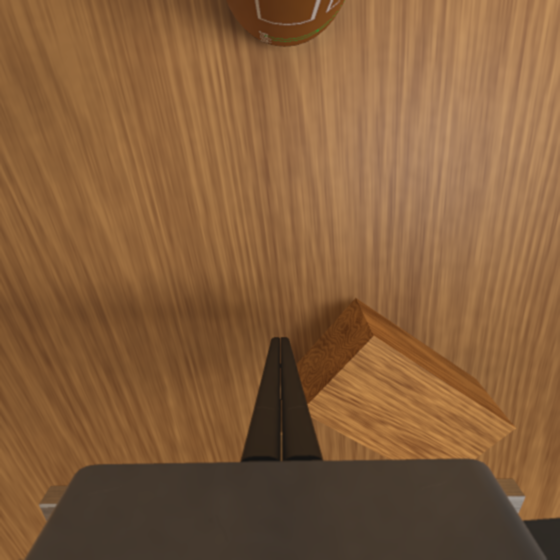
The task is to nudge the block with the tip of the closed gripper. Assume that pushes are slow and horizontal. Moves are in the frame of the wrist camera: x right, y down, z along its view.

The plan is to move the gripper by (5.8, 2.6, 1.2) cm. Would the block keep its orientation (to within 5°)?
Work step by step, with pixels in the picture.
The push goes from (280, 339) to (387, 382).
In the picture, it goes mostly right.
The center of mass is at (398, 393). Projected to the push's height, it's at (405, 409).
The push's line passes above the center of mass.
Pushing right, above the center of mass, turns it clockwise.
Answer: No.
